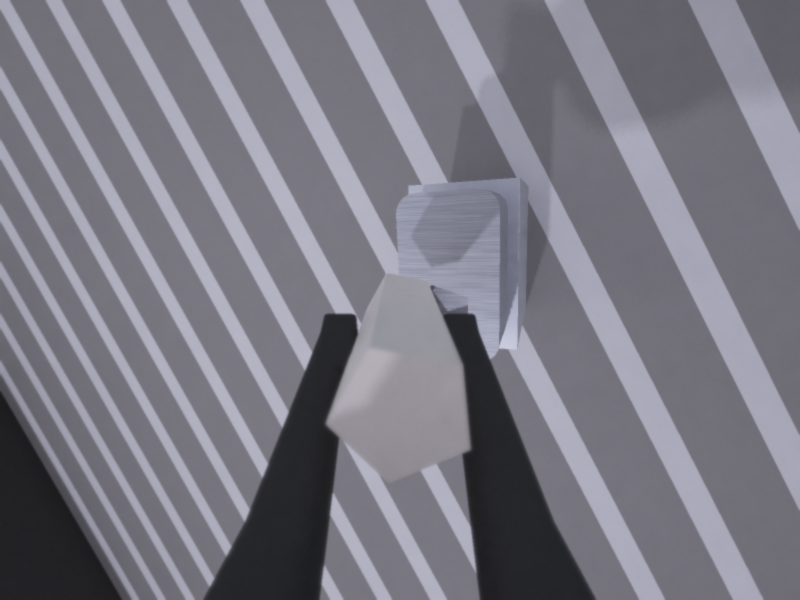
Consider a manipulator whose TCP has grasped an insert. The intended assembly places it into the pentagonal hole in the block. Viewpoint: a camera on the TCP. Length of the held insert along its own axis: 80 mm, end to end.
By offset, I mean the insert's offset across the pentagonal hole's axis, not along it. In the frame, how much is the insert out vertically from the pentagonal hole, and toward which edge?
12.3 mm, toward the top edge
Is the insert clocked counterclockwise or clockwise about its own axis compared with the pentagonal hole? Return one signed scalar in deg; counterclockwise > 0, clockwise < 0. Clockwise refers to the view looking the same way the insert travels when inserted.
4
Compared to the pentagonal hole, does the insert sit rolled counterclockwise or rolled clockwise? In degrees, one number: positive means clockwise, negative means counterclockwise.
-4
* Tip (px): x=401, y=304
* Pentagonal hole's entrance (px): x=442, y=315
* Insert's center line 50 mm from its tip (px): x=402, y=351
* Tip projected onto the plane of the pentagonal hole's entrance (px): x=427, y=286
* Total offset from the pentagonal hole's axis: 14.1 mm
